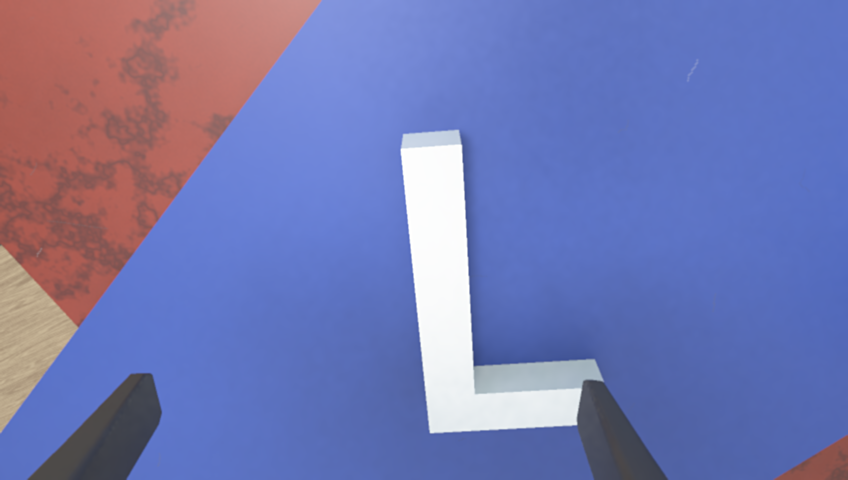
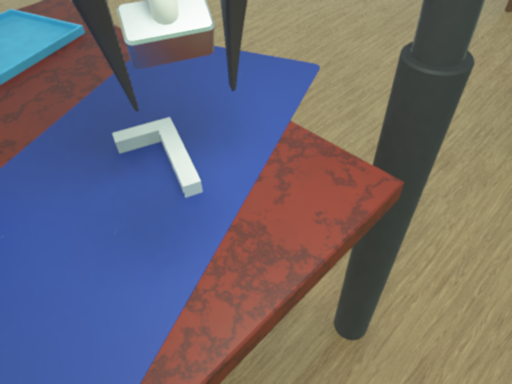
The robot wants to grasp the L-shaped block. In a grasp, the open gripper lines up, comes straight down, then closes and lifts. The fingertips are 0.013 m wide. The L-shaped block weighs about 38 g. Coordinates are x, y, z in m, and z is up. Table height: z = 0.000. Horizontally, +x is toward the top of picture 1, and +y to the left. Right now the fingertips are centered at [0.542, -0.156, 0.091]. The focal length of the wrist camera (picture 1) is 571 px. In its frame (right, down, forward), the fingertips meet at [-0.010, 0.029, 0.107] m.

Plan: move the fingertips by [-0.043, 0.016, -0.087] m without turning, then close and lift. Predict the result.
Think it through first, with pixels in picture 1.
Open fingertips: [241, 320] and [463, 324]
Their height above the table: 0.005 m
Way in: a finger hits the L-shaped block at [464, 353].
Answer: A finger hits the L-shaped block on the way in.

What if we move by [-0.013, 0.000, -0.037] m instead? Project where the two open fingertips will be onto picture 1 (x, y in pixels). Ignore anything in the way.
[229, 334] and [539, 338]

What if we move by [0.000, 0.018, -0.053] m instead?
[173, 259] and [466, 264]
